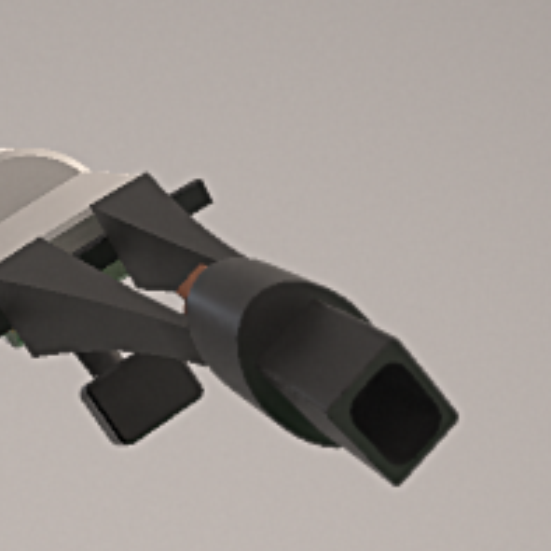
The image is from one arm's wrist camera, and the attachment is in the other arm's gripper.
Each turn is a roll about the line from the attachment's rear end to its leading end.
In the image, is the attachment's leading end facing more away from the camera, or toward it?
toward
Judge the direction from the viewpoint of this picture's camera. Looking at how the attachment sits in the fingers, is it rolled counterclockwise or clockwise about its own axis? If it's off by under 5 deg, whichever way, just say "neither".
counterclockwise
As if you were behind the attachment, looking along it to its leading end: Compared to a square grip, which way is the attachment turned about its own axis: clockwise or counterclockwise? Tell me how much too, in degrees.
clockwise, 19 deg
